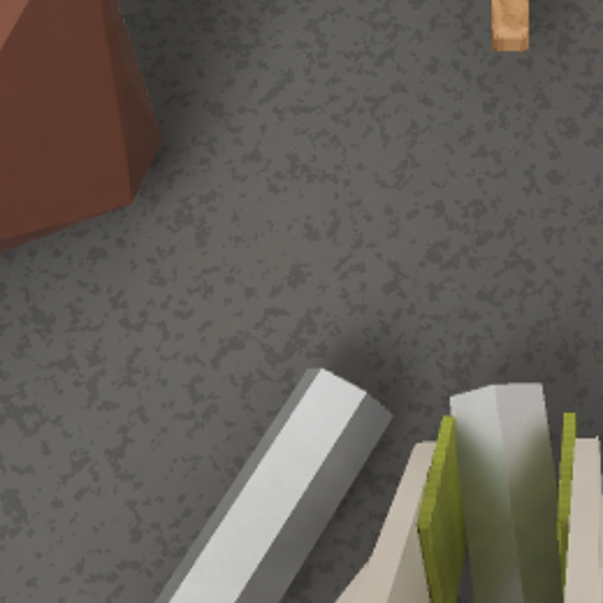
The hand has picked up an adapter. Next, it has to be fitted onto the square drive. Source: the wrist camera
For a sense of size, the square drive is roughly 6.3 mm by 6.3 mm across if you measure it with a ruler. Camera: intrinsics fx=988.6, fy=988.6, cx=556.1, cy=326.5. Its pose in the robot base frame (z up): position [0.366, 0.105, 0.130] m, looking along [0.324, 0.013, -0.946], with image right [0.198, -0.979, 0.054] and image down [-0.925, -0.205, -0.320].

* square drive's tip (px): (509, 44)
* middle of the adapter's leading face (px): (496, 394)
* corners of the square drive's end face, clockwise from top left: (494, 35), (525, 35), (524, 54), (494, 53)
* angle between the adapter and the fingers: 45 deg
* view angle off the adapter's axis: 77 deg
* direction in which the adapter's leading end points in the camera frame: [-0.15, -0.95, 0.27]
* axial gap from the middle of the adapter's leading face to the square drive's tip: 61.2 mm
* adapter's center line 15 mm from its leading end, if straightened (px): (495, 495)
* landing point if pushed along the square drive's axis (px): (500, 42)

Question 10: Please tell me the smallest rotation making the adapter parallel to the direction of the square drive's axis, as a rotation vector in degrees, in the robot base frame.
[0, 2, -8]

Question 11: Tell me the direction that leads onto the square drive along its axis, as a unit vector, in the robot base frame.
[0.98, 0.21, 0.00]

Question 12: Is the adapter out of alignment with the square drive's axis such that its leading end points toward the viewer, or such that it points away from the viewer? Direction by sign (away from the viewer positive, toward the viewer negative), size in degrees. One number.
-2

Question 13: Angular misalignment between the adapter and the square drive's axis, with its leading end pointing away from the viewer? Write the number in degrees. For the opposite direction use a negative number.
-2

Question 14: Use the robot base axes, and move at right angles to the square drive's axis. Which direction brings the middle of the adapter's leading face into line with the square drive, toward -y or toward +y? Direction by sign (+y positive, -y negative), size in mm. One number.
-1.6

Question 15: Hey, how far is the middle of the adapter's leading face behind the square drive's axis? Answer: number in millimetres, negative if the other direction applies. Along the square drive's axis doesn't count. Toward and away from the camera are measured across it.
-0.5

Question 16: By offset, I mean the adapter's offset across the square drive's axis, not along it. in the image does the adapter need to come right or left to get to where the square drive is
right

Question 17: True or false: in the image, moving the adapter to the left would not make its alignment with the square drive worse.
False

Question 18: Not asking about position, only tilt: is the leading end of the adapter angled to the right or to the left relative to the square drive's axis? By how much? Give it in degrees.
8 deg left

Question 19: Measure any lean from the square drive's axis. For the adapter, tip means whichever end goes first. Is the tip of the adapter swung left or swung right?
It's swung left.

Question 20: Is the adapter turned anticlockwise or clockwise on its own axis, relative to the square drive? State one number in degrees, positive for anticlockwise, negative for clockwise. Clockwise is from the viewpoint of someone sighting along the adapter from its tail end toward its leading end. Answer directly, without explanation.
3
